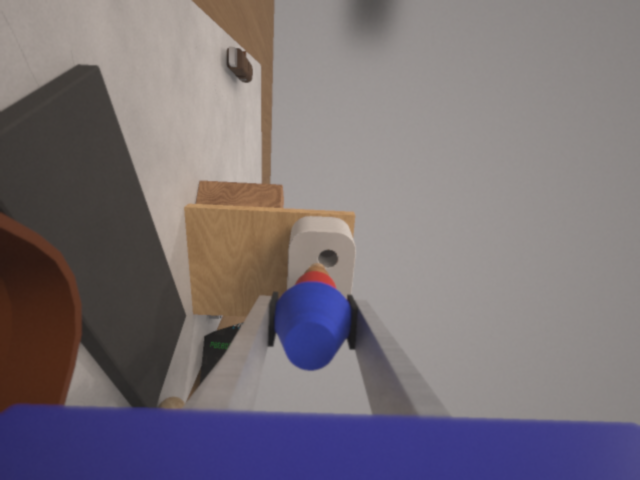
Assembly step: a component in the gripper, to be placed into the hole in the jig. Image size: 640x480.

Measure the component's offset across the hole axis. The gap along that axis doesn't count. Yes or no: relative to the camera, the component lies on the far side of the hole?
Yes
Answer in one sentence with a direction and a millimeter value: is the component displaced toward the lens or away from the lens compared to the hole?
It is displaced 3 mm away from the lens.
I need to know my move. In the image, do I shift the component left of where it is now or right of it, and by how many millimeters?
Right of it, 7 mm
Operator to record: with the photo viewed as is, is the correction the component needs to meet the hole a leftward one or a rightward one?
Rightward
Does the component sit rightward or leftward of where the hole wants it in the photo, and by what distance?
Leftward, 7 mm
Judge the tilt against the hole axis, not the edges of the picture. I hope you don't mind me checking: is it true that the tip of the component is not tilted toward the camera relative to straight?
Yes
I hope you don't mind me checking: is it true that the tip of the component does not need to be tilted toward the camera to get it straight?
No
